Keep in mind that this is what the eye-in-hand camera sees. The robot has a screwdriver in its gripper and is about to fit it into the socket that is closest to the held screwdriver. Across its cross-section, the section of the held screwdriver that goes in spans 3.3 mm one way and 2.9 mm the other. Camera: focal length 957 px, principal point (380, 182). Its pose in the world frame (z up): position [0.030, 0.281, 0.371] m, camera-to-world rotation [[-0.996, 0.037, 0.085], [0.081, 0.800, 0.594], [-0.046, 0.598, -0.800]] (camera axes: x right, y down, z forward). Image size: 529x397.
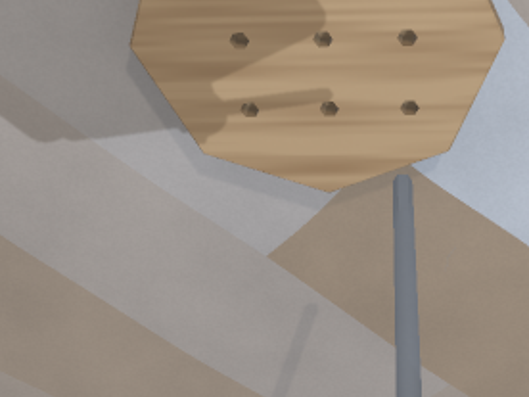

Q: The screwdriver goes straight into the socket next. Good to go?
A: No. Tilt the screwdriver's tail end 3 degrees left, pivoting on its tip. Roll it 3 degrees counterclockwise, as seen from its tail end. Shift the screwdriver 0.0007 m right and 0.0052 m farther from the camera. Then slide it straight in.

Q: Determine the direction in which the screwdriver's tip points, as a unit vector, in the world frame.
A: [0.05, 0.00, -1.00]

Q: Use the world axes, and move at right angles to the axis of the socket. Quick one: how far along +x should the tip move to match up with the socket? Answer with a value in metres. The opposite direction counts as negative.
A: -0.0002

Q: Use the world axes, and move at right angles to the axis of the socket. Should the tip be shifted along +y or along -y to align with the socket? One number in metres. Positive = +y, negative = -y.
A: 0.0053

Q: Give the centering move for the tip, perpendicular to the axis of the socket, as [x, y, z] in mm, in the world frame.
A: [-0.2, 5.3, 0.0]

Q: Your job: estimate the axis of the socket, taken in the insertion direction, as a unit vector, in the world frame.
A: [0.00, 0.00, -1.00]
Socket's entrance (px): (409, 108)
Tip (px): (402, 180)
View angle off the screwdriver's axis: 37 degrees
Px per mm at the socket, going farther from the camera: 4.3
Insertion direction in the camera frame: [0.05, -0.60, 0.80]
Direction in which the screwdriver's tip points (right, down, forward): [0.00, -0.60, 0.80]
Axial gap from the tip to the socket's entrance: 0.0308 m
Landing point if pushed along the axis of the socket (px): (407, 84)
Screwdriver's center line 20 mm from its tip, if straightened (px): (398, 260)
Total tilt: 3 degrees
